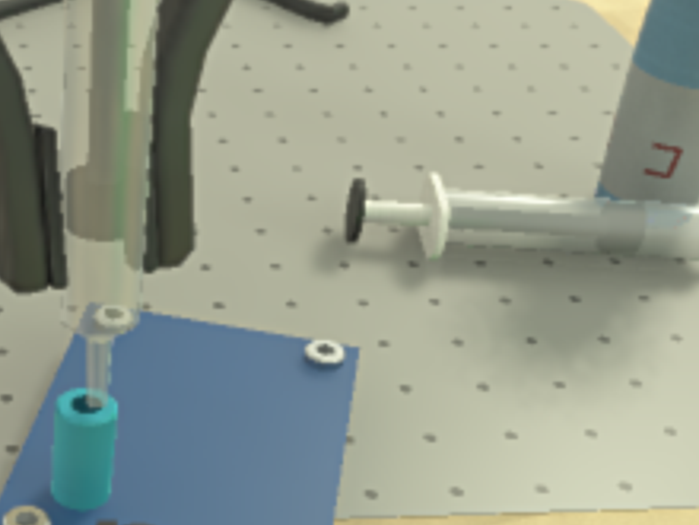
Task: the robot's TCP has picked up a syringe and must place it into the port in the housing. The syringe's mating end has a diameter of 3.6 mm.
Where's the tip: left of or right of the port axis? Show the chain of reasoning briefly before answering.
Tip at (96, 402), port at (86, 404)
Gap along the axis ≈ 0.2 mm
Pushed straight in, it lands at (96, 403)
Its miss has a component of 10.0 px right
Scale that way ≈ 7.4 px/mm
Offset = 10.0 / 7.4 = 1.4 mm
Final answer: right

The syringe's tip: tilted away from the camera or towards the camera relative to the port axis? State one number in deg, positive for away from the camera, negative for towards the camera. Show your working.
If it were straight, the syringe would be seen about 54° from end-on
It's seen about 58° from end-on
Its top leans 58 - 54 = 4° away from the camera, so its tip points towards the camera
Final answer: -4

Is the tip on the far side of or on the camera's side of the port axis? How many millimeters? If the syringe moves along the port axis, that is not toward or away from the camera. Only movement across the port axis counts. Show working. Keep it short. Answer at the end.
Tip at (96, 402), port at (86, 404)
Gap along the axis ≈ 0.2 mm
Pushed straight in, it lands at (96, 403)
Its miss has a component of 1.6 px away from the camera
Scale that way ≈ 4.38 px/mm
Offset = 1.6 / 4.38 = 0.4 mm
Final answer: 0.4 mm to the far side

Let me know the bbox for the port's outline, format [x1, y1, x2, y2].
[70, 395, 102, 414]

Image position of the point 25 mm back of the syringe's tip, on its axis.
(102, 229)

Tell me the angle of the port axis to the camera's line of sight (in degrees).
54

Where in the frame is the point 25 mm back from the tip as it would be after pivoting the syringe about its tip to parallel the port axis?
(109, 235)

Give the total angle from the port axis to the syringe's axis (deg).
4
